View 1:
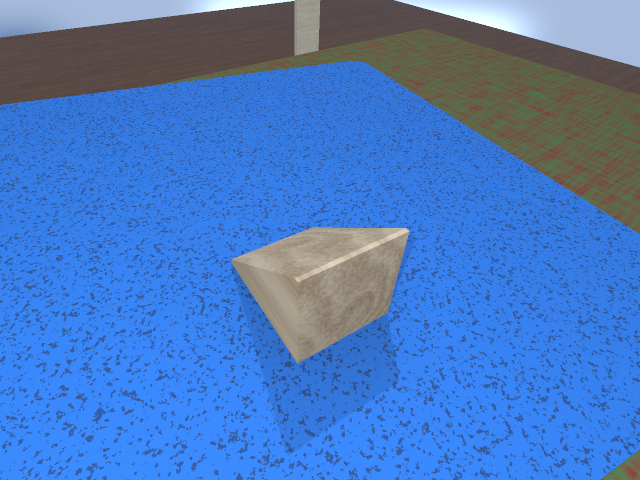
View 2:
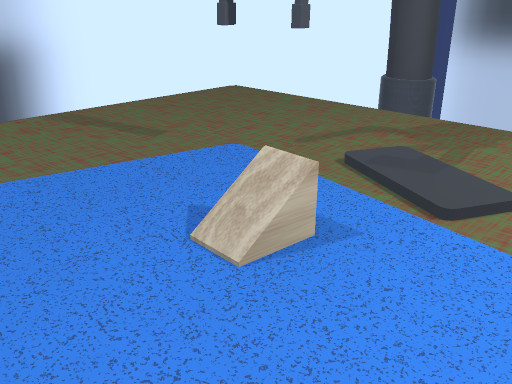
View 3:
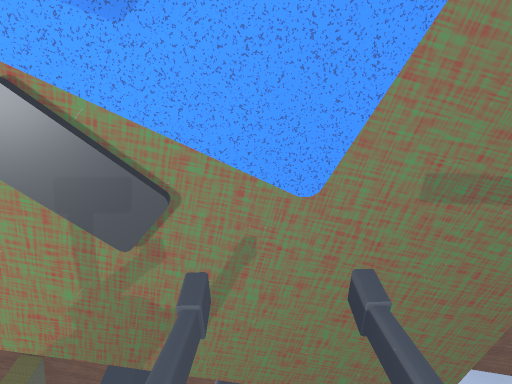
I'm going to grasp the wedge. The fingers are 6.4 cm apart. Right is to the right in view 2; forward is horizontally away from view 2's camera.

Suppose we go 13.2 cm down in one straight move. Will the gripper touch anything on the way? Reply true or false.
true
